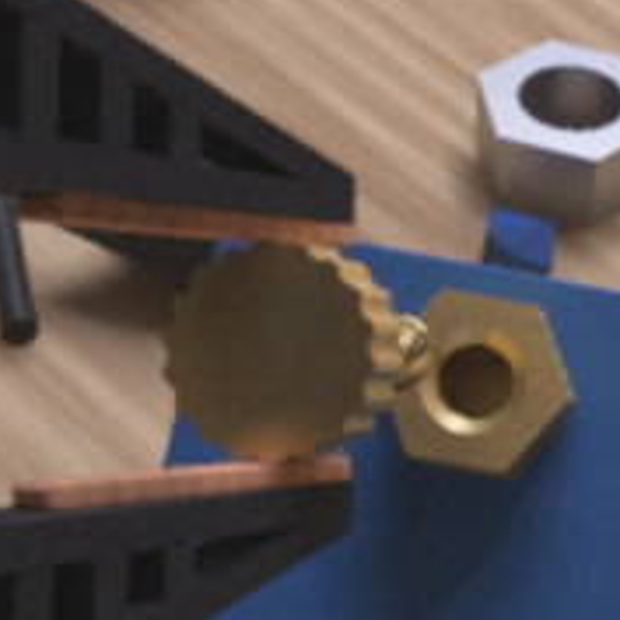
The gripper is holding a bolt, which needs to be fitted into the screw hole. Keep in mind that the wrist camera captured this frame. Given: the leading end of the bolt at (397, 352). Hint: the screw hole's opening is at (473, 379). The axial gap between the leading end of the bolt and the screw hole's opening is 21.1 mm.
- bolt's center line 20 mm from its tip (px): (323, 352)
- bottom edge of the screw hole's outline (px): (472, 418)
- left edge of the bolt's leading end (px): (362, 352)
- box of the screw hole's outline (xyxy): [433, 341, 512, 418]
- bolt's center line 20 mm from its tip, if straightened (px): (361, 321)
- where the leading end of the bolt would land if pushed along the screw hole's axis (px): (428, 378)
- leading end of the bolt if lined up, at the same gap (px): (447, 353)
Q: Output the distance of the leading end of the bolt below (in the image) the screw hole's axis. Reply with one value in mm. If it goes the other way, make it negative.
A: -0.1
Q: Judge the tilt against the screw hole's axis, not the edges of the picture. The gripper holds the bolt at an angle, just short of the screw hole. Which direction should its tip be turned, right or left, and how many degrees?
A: Left, 10 degrees
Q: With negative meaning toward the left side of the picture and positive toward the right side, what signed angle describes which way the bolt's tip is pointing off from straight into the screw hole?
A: +10°
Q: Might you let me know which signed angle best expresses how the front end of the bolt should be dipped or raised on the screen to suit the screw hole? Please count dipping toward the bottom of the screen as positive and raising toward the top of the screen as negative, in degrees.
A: +8°
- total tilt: 13°
